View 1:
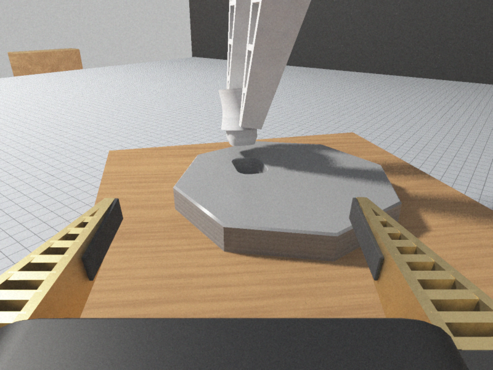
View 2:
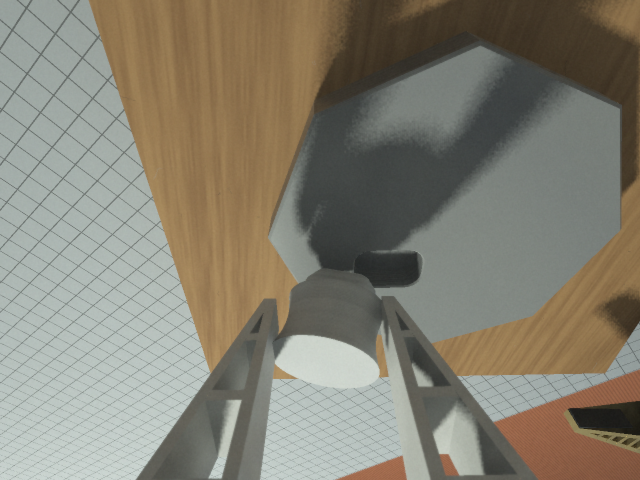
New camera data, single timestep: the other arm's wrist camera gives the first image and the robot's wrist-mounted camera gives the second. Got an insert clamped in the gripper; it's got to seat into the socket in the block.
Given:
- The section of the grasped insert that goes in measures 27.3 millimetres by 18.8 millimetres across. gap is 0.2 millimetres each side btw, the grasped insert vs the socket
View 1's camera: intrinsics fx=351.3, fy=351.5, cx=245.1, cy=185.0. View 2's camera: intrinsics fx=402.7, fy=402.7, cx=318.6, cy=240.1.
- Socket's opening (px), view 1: [249, 165]
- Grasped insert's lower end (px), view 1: [241, 143]
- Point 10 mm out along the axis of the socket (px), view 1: [249, 150]
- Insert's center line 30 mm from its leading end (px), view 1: [239, 98]
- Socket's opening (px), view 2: [388, 269]
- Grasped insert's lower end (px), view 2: [341, 285]
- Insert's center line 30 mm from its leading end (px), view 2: [326, 347]
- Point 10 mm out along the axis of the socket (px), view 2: [391, 286]
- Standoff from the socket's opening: 8.2 mm
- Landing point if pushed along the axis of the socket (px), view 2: [340, 271]
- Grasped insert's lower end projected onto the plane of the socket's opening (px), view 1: [241, 154]

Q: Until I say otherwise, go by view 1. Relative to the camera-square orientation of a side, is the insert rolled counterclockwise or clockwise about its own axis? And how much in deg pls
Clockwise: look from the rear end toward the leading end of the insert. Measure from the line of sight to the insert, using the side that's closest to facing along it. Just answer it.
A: Counterclockwise, 9.6 degrees

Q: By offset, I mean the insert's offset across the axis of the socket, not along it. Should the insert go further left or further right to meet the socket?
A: right

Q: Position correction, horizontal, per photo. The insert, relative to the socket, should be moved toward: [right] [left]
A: Right

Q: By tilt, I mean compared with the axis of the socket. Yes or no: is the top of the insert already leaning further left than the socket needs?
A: yes

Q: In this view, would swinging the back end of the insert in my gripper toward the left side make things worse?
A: Yes

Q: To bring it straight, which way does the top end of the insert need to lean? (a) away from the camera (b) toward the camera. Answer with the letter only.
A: b

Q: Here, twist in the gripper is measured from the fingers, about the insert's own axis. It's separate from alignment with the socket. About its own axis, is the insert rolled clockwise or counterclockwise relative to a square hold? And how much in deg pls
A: Clockwise, 3.4 degrees

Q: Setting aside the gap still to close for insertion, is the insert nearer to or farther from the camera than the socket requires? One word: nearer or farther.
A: farther

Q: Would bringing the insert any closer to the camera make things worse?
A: No

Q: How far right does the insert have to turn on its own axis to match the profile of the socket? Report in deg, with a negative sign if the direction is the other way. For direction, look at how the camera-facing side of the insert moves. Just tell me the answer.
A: 3.5

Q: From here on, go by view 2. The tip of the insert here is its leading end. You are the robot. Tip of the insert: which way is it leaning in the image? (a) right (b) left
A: a

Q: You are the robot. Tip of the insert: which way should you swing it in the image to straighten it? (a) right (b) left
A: b

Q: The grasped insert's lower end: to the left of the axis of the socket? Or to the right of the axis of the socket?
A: Left

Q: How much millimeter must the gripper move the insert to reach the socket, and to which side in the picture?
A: 19.2 mm to the right
